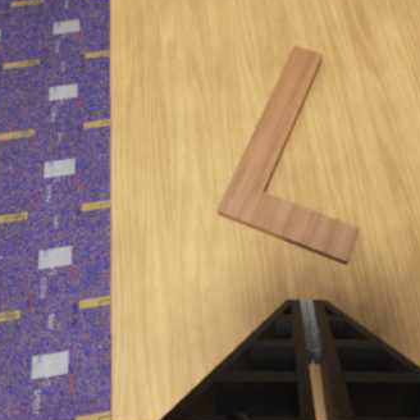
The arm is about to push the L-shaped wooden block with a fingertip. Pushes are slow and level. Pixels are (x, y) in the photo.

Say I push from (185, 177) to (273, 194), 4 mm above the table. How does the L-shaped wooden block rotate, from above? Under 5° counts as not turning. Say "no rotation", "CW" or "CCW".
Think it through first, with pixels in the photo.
In the photo, it goes mostly right.
The center of mass is at (282, 159).
The push's line passes below the center of mass.
Pushing right, below the center of mass, turns it counterclockwise.
Answer: CCW
